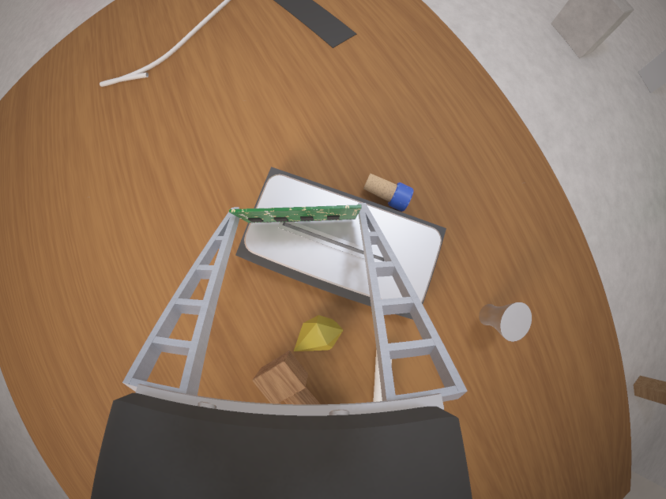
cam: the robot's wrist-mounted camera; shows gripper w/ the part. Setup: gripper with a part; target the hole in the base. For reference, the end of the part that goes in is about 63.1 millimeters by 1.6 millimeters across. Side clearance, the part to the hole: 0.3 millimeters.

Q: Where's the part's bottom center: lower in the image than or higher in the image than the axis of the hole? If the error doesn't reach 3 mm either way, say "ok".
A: Higher
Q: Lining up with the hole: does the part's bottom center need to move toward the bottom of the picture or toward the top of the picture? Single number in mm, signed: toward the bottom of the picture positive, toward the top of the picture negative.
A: +13
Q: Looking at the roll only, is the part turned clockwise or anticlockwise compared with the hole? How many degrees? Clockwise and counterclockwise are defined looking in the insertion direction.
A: Anticlockwise, 22°
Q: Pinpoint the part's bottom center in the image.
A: (301, 220)
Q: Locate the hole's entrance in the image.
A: (333, 242)
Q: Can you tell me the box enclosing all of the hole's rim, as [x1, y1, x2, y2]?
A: [283, 222, 384, 261]
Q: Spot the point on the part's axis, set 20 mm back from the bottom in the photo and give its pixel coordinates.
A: (297, 214)
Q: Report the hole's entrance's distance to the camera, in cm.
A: 17.6 cm
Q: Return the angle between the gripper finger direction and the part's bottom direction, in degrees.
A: 50°
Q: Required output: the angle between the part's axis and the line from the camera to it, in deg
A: 10°
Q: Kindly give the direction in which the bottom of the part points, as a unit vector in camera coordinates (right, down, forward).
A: [0.03, 0.23, 0.97]
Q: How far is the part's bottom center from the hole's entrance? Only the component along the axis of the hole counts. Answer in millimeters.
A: Unclear from nearly end-on: about 0 to 8 mm. A look from the side would help.
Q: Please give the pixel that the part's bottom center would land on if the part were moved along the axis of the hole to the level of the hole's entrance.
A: (301, 220)
